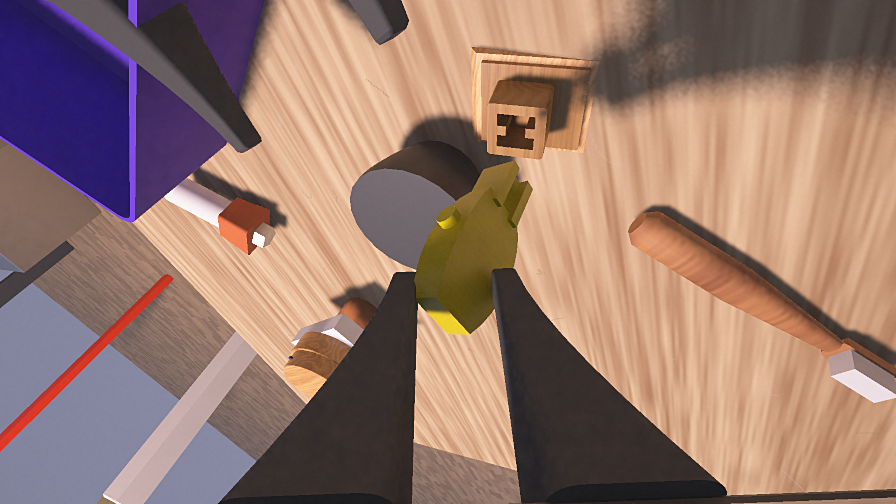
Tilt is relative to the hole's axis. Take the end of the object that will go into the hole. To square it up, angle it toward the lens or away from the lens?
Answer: Away from the lens
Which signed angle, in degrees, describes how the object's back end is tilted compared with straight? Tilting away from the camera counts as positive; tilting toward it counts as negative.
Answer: +6°
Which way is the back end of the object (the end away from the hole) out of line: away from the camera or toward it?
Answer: Away from the camera
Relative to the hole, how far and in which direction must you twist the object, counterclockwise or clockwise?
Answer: Twist it 31° clockwise.
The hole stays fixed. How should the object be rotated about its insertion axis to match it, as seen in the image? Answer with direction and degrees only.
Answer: clockwise 31 degrees
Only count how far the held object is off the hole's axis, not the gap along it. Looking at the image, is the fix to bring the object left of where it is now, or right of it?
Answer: The fix is to bring it left.
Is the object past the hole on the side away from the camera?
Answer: No
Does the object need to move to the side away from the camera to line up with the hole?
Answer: Yes
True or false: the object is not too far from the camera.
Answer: True
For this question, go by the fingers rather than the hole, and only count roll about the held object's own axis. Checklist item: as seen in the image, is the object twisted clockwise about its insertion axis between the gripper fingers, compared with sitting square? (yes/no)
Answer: No
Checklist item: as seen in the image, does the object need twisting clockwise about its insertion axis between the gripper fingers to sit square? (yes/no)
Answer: Yes
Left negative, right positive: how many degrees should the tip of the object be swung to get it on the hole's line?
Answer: -6°
